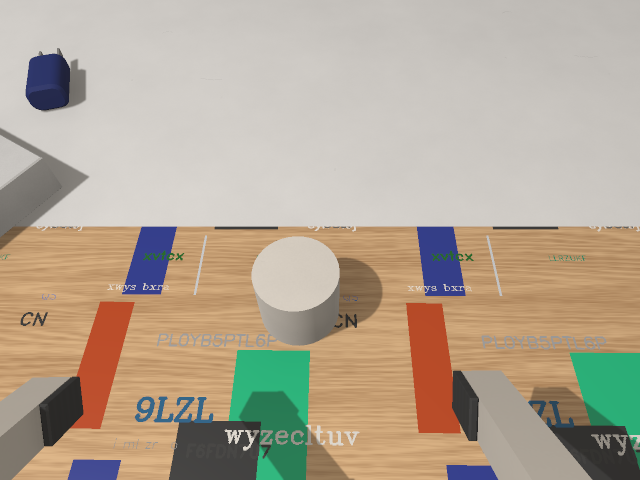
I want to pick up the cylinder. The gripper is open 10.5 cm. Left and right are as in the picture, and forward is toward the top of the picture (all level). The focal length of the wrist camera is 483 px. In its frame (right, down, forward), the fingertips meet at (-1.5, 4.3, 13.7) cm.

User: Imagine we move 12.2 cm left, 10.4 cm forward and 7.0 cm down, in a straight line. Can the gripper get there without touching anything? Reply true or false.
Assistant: false
